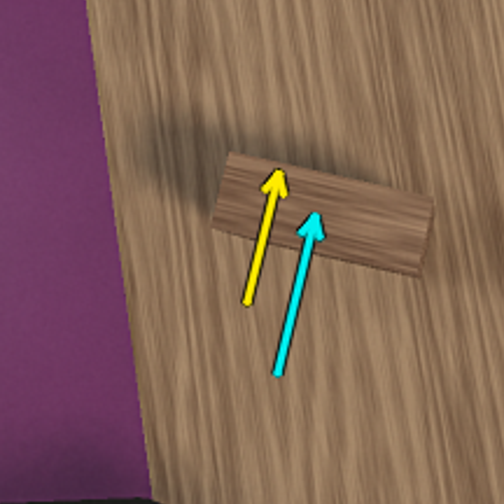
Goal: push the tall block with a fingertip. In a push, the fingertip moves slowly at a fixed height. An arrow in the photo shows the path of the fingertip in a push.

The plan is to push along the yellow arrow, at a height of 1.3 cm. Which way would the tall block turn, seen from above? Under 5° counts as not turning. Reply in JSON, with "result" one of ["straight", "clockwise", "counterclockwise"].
{"result": "clockwise"}

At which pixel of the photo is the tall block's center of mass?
[334, 221]

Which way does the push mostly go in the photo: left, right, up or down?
up

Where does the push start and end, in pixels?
From [247, 302] to [278, 173]
